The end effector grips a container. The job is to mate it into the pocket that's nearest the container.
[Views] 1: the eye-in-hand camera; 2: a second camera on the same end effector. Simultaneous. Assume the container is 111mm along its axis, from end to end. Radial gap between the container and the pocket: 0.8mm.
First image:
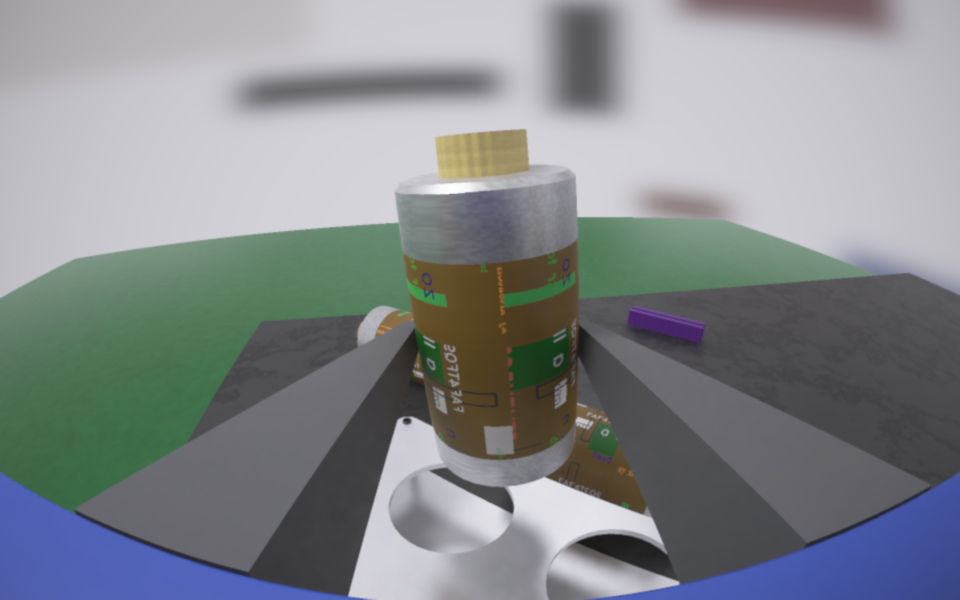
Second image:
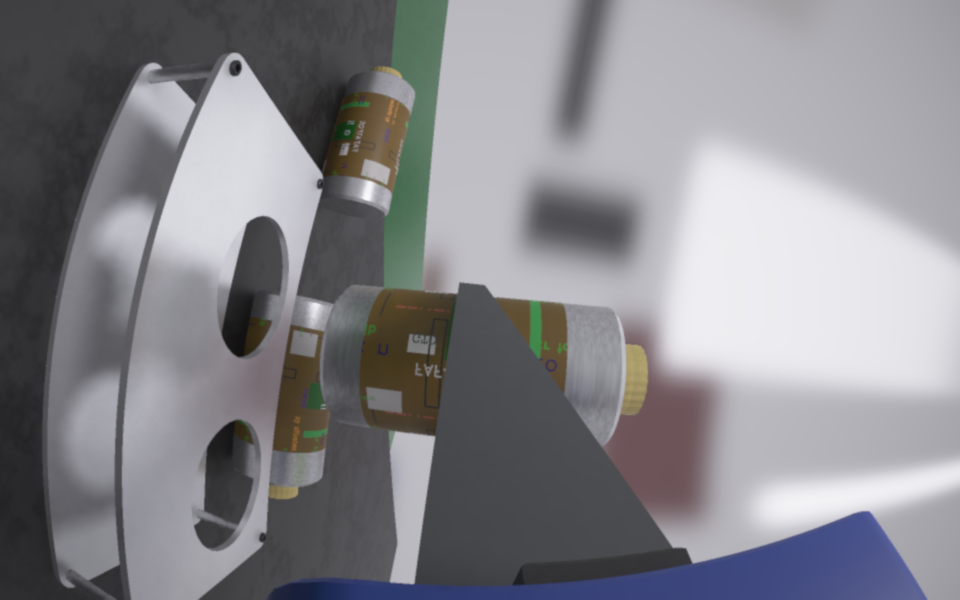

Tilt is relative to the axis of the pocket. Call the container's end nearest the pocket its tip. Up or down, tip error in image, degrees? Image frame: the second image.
Down 3°
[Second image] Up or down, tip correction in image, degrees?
Up 3°
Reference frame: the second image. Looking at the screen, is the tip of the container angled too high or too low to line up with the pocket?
Too low
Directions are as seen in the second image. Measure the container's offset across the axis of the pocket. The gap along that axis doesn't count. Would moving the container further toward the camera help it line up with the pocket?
Yes
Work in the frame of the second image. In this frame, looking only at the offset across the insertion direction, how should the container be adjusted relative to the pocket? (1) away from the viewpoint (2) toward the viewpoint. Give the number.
2
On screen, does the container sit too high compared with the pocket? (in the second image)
No
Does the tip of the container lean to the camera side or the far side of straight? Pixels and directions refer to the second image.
It leans to the far side, by 4°.
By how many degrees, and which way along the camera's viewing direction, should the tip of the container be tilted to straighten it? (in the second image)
4° toward the camera
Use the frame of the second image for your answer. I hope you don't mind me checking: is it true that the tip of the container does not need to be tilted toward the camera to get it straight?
No
